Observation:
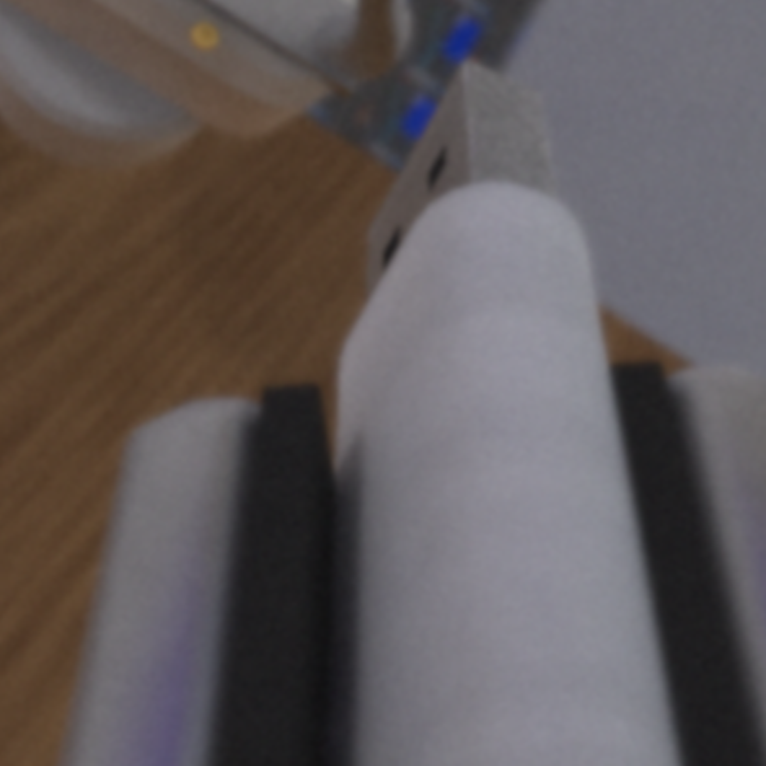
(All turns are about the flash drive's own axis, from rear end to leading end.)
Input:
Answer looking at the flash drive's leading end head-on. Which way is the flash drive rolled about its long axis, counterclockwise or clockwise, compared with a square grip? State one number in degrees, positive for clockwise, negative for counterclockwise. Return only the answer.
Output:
-29.3
